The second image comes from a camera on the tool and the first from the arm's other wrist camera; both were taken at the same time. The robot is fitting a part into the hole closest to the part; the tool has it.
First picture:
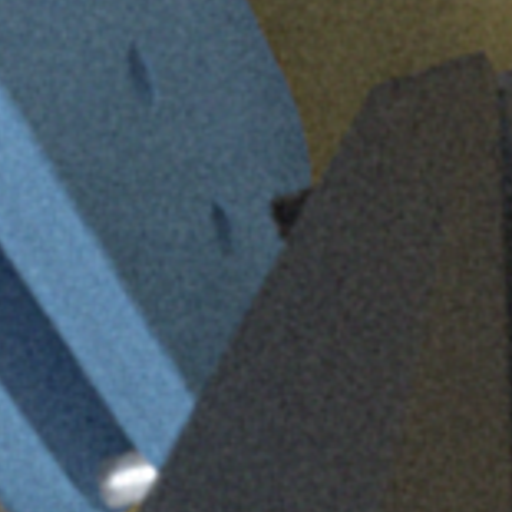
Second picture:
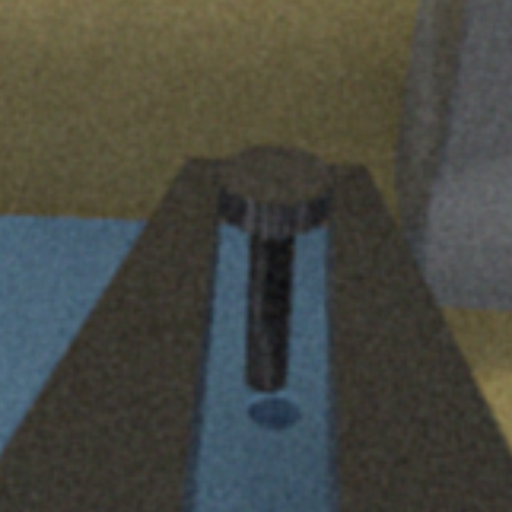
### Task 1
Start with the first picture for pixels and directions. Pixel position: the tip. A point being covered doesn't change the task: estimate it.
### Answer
(278,220)
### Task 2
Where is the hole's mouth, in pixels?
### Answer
(226,225)
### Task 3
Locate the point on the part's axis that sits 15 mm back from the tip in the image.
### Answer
(416,179)
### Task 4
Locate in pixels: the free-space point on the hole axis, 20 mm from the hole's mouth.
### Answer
(403,171)
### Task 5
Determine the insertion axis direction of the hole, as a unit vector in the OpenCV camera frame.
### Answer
[-0.94, 0.27, 0.22]
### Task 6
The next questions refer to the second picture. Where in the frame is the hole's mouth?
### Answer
(274,409)
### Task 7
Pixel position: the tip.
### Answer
(265,381)
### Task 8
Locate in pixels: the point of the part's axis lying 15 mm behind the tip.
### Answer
(271,269)
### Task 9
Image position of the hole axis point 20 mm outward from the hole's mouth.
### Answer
(284,262)
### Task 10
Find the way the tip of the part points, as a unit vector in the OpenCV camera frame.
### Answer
[-0.02, 0.81, 0.59]
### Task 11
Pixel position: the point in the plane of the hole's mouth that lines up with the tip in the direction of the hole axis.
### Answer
(262,431)
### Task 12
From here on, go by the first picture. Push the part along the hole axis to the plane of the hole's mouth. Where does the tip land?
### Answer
(216,239)
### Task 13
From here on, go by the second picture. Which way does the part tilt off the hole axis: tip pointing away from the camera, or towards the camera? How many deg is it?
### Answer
2 deg away
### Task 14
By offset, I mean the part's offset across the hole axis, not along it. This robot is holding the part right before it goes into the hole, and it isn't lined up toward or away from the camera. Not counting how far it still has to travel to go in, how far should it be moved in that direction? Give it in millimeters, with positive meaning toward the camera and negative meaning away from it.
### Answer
-4.1 mm
